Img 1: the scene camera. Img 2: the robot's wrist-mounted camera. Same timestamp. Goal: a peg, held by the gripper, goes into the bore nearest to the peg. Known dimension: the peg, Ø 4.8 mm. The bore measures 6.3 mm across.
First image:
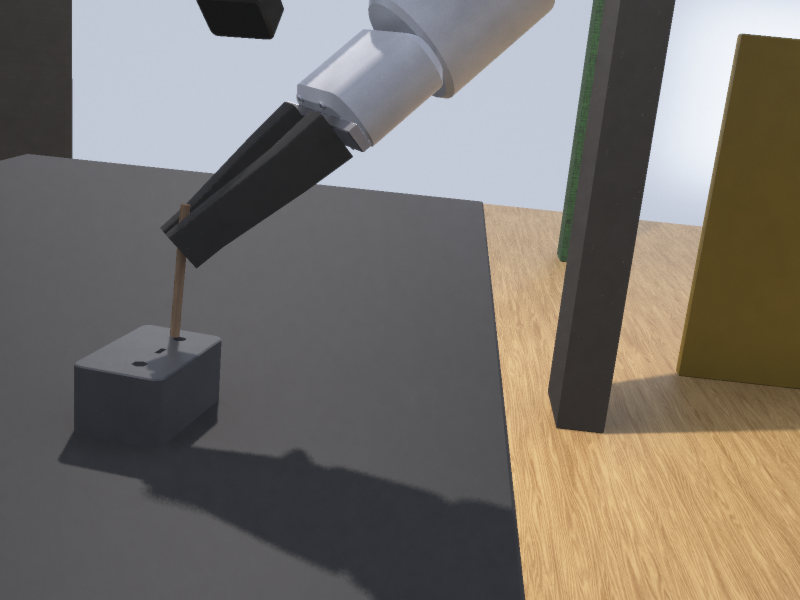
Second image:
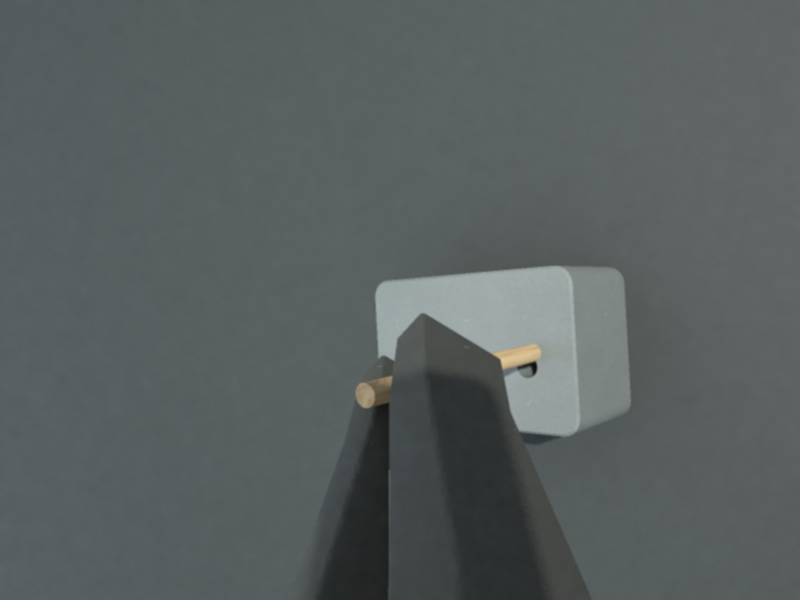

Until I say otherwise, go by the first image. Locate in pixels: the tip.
x=174, y=336
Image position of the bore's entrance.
x=179, y=339
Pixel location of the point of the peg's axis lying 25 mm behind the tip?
x=178, y=288
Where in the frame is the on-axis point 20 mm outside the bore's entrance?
x=180, y=300
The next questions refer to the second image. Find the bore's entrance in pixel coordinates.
x=527, y=366
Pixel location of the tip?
x=532, y=352
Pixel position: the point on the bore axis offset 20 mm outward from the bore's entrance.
x=485, y=375
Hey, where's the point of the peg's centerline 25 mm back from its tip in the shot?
x=483, y=365
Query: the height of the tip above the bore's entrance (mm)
0.3 mm
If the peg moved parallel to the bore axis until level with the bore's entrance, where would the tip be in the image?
x=533, y=352
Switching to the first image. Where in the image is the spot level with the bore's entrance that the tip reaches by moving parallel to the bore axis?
x=174, y=336
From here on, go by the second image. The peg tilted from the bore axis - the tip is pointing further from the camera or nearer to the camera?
further
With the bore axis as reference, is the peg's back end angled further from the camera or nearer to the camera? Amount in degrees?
nearer, 2°
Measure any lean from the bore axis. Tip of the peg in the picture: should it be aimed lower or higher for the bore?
lower
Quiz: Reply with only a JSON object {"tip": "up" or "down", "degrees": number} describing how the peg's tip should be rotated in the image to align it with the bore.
{"tip": "down", "degrees": 2}
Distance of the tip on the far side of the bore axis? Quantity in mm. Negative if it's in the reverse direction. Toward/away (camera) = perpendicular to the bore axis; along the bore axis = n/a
-2.8
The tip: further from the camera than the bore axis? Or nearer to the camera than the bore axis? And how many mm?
nearer, 2.8 mm
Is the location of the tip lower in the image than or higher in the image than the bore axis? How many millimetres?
higher, 3.4 mm
